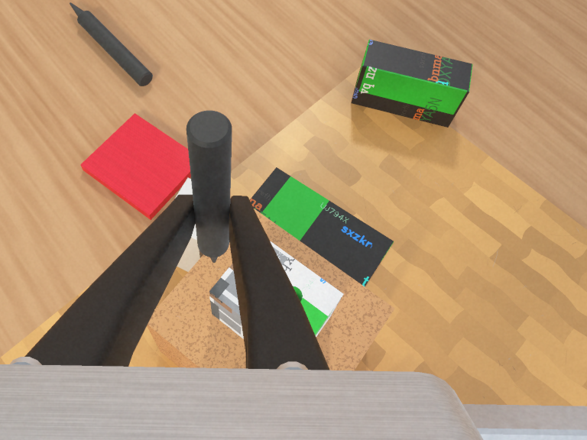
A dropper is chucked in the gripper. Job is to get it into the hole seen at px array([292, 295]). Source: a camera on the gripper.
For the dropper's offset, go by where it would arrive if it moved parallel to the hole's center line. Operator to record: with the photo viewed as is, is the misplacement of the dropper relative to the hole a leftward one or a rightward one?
Leftward
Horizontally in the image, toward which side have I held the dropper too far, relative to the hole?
The left.
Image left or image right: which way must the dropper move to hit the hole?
Image right
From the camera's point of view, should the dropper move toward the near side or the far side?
Toward the near side.
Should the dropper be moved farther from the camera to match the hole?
No
